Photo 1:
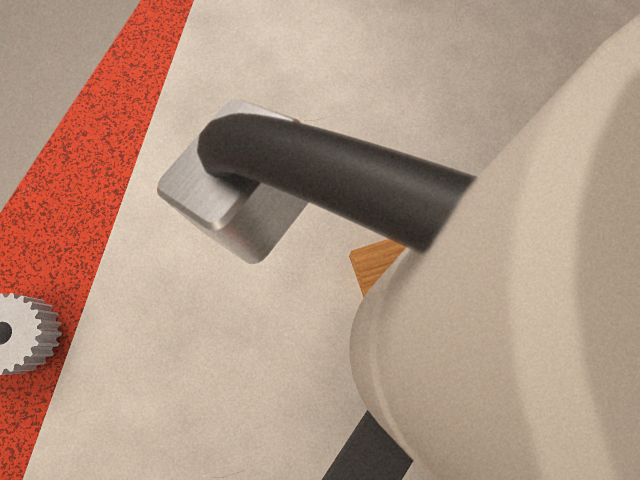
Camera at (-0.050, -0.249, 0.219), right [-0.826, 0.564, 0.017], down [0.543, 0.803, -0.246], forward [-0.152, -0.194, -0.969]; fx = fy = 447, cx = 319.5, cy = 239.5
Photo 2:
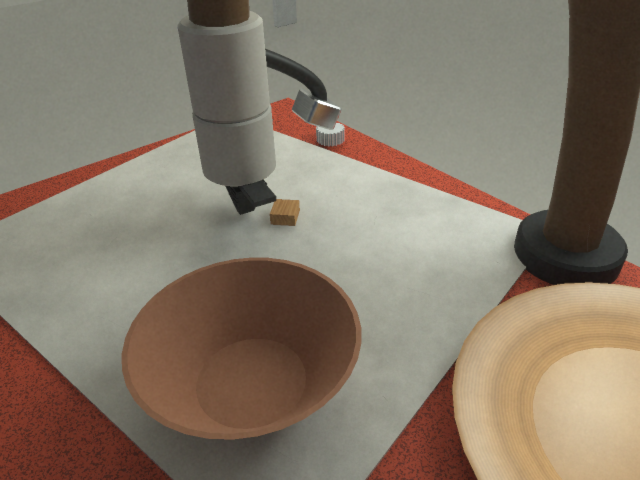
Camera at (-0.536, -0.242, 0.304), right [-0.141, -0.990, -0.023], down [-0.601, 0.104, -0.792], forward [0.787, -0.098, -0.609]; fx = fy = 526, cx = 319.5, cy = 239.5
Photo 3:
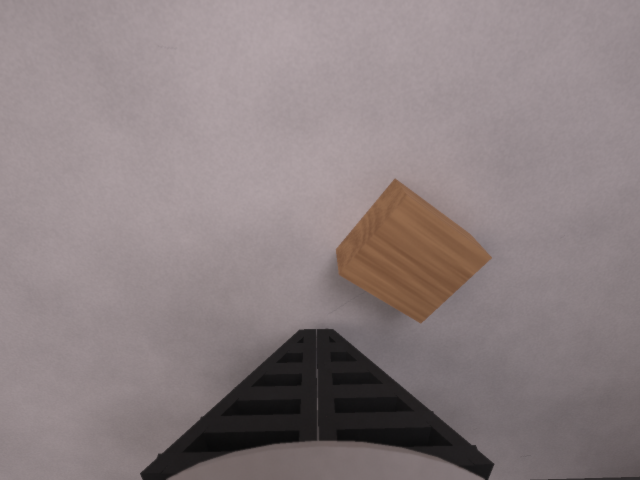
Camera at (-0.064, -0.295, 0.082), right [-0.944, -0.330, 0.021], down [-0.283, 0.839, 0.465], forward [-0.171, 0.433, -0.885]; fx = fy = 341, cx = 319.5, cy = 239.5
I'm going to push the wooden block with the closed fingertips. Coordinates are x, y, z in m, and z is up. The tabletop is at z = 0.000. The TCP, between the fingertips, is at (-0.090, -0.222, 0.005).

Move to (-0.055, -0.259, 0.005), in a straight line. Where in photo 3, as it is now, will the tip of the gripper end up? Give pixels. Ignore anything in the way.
(225, 204)

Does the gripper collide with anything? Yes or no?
No
